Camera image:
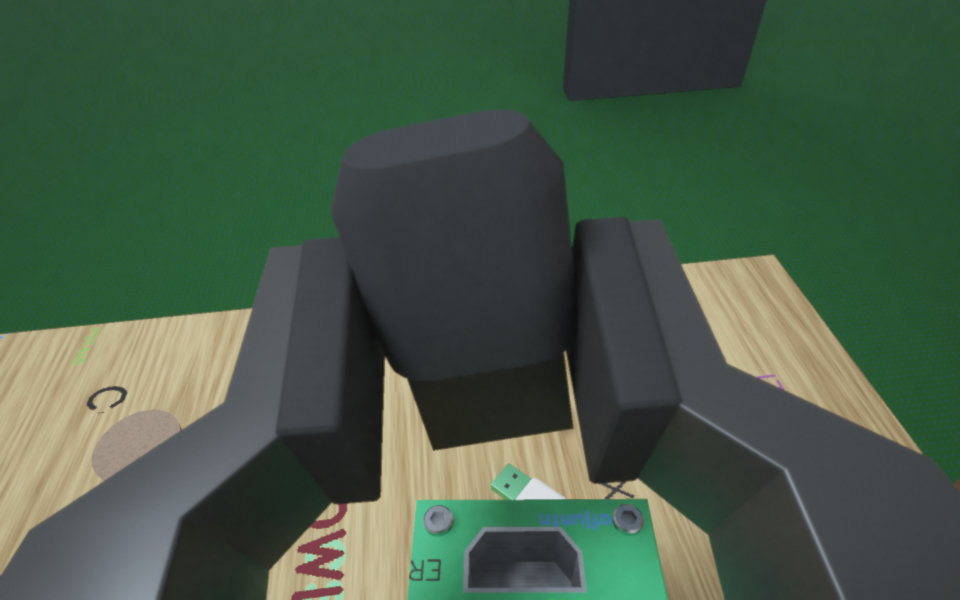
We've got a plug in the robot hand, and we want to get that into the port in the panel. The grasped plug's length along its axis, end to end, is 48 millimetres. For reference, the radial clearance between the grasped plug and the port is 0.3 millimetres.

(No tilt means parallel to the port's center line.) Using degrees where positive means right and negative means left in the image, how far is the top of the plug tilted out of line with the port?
-9°

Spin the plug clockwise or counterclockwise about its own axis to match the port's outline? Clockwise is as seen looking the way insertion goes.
clockwise

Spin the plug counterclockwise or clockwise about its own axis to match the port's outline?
clockwise

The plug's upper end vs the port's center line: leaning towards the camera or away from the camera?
away

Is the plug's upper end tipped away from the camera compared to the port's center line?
yes

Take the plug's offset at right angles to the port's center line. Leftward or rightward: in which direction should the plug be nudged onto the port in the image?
Rightward

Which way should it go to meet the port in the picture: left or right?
Right

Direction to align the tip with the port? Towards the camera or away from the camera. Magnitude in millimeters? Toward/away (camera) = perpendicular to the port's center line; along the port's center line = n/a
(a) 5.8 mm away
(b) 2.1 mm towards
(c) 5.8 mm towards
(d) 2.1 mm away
c

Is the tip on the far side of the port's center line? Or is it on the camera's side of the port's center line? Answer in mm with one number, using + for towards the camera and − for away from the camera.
-5.8

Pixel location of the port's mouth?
x=523, y=558

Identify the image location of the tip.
x=500, y=414

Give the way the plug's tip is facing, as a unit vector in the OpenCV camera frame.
[0.18, 0.78, 0.61]

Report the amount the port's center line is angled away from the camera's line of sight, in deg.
21°

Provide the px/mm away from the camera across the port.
4.8

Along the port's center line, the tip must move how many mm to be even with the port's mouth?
44.1 mm

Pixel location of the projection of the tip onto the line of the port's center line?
x=529, y=446

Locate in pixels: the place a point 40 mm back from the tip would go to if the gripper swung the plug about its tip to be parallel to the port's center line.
x=498, y=216

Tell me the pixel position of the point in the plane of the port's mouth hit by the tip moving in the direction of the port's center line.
x=501, y=530
